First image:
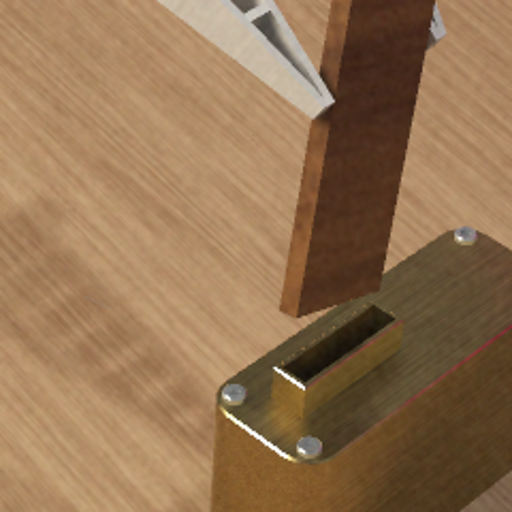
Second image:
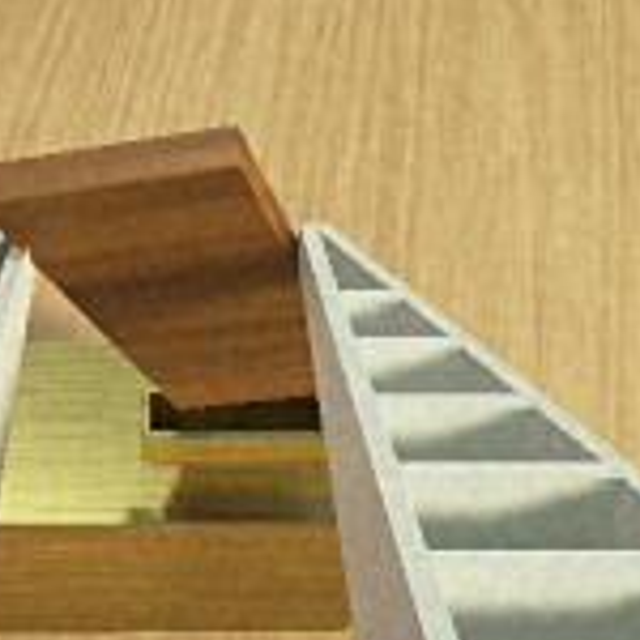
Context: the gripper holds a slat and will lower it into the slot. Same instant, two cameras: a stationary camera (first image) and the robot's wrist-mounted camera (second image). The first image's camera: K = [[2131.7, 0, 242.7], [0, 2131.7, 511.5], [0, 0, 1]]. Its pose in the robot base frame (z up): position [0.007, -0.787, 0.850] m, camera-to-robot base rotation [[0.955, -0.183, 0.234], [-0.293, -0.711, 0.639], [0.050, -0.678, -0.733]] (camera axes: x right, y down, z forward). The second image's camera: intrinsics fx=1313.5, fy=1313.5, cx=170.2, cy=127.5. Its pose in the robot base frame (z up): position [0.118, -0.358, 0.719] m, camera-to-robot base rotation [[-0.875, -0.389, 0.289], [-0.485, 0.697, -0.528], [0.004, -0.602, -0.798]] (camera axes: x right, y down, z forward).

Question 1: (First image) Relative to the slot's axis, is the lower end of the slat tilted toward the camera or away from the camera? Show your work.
If it were straight, the slat would be seen about 49° from end-on
It's seen about 67° from end-on
Its tail end leans 67 - 49 = 18° away from the camera, so its lower end points toward the camera
Answer: toward
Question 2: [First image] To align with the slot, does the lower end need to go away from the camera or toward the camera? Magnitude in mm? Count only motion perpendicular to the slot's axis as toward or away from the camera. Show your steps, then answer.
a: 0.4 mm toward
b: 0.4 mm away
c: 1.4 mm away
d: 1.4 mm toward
The first image: lower end at (330, 301), slot at (340, 343)
The second image: lower end at (267, 384), slot at (243, 411)
Let g be the gap along the axis, d the offset away from the first image's camera, and s the offset to the right in the first image
s ≈ -3.3 mm
In the first image it looks 9.3 mm out along the axis: 0.74 g + 0.67 d = 9.3
In the second image it looks 4.6 mm out along the axis: 0.42 g - 0.65 d + 0.63 s = 4.6
Solving: g = 13.8 mm, d = -1.4 mm
Answer: c
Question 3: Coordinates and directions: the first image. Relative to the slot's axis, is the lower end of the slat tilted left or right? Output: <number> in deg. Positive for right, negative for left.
-4
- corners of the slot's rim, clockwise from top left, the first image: (282, 367), (373, 304), (395, 319), (304, 383)
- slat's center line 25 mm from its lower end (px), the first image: (348, 198)
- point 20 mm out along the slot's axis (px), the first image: (347, 278)
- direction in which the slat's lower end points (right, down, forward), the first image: [-0.15, 0.86, 0.48]
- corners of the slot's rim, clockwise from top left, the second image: (149, 392), (336, 392), (339, 430), (149, 430)
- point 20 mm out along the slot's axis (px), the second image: (250, 356)
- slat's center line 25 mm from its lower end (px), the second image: (229, 332)
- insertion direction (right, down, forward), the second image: [0.00, 0.60, 0.80]
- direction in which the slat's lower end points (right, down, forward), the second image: [0.28, 0.46, 0.84]
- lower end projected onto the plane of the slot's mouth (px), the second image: (262, 421)
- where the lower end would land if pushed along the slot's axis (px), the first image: (325, 345)
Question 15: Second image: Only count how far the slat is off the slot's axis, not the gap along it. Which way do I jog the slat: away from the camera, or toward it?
away
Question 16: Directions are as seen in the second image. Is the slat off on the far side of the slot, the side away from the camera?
No
